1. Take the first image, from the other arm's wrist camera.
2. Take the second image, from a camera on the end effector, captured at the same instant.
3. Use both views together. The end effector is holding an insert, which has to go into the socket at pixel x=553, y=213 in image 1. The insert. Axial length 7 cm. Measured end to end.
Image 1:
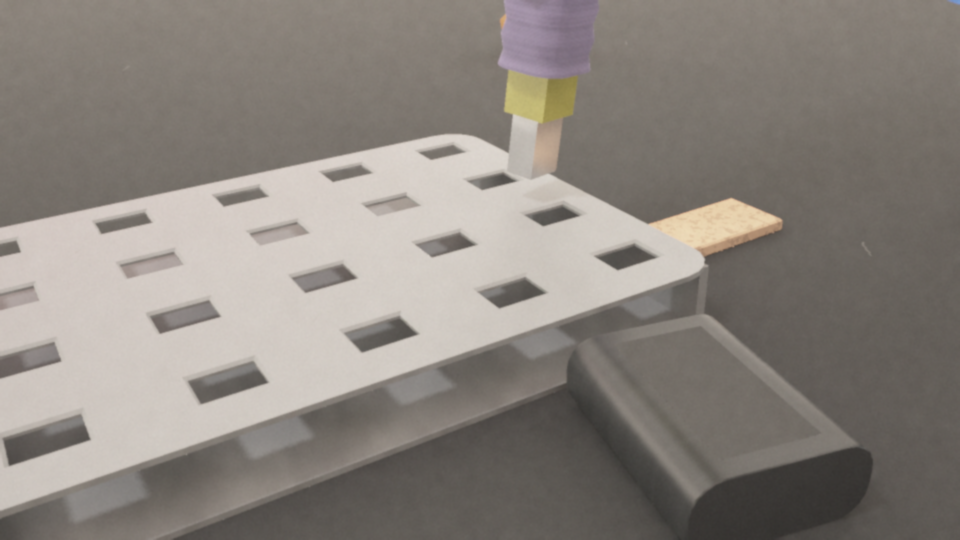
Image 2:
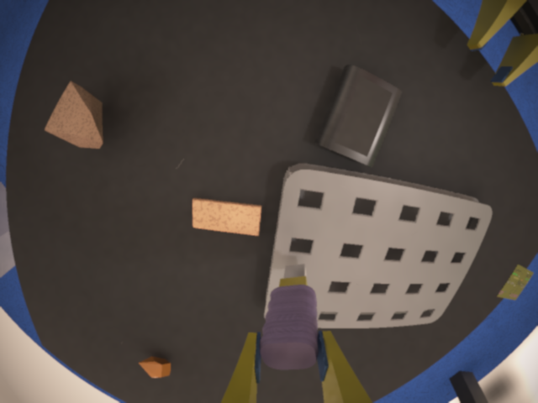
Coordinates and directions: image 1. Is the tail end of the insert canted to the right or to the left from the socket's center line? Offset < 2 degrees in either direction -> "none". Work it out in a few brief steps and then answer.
Tip at (531, 171)
30 mm back along its center line: (543, 71)
If it were straight, that would be at (531, 71)
The difference has a component of 11.9 px to the right
At about 3.54 px/mm, that's 11.9 / 3.54 = 3.4 mm
Its tail end leans asin(3.4 / 30) = 7° that way, so its tip points to the left
=> right
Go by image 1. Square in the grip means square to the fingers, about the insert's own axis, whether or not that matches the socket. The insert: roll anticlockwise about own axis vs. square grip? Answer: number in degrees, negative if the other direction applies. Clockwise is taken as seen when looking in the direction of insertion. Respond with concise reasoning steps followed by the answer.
Across its tip, its midline runs from (520, 167) to (542, 175)
Square in the fingers, that would run from (522, 167) to (541, 176)
So it's rolled about 11° anticlockwise
=> 11
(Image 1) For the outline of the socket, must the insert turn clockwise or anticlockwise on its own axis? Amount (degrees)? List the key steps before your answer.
Across its tip, its midline runs from (520, 167) to (542, 175)
Matched to the socket, that would run from (523, 166) to (539, 176)
So it's rolled about 19° anticlockwise
=> clockwise, 19 degrees
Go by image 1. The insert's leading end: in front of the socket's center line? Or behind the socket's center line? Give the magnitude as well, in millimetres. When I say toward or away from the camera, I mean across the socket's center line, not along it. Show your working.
Image 1: tip at (531, 171), socket at (553, 213)
Image 2: tip at (296, 270), socket at (301, 246)
Let g be the gap along the axis, d the offset away from image 1's camera, and s the offset to the right in image 1
s ≈ -6.6 mm
In image 1 it looks 12.3 mm out along the axis: 0.92 g + 0.4 d + 0.01 s = 12.3
In image 2 it looks -5.6 mm across the axis (right is positive): -0.8 d - 0.61 s = -5.6
Solving: g = 8.2 mm, d = 12.0 mm
=> behind, 12.0 mm
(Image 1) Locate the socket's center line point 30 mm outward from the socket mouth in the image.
(555, 112)
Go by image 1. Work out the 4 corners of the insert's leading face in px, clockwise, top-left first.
(508, 171), (532, 163), (554, 171), (530, 180)
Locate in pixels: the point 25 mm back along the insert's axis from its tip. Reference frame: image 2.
(294, 293)
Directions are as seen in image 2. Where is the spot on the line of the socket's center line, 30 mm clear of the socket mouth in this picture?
(305, 274)
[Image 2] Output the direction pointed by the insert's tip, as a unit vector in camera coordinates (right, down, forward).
[0.12, -0.30, 0.95]
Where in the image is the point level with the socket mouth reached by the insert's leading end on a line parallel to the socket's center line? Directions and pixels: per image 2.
(295, 263)
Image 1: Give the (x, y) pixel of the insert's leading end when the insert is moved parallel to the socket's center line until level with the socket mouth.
(531, 197)
